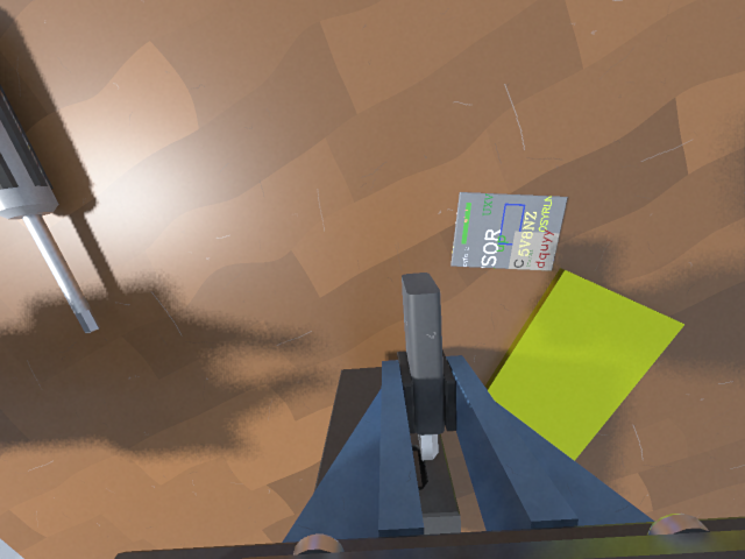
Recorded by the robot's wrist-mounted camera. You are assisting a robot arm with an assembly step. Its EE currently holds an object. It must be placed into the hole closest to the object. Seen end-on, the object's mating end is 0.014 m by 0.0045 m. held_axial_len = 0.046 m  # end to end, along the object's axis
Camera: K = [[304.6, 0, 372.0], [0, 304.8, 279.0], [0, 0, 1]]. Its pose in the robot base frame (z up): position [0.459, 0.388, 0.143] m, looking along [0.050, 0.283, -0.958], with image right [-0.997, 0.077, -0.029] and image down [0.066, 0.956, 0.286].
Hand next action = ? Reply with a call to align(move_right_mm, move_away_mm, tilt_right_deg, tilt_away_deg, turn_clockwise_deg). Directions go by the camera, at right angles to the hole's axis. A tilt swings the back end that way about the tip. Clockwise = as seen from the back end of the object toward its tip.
align(-3.2, -2.3, -1, 0, 1)
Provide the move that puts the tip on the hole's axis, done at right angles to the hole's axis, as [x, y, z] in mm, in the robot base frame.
[3.3, 0.1, 2.1]
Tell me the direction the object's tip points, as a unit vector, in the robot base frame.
[-0.01, 1.00, 0.00]
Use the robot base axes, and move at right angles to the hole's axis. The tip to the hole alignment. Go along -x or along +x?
+x
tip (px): (426,439)
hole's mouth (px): (417,465)
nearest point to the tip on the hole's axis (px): (415,446)
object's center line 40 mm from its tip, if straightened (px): (418,305)
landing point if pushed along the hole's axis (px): (427,458)
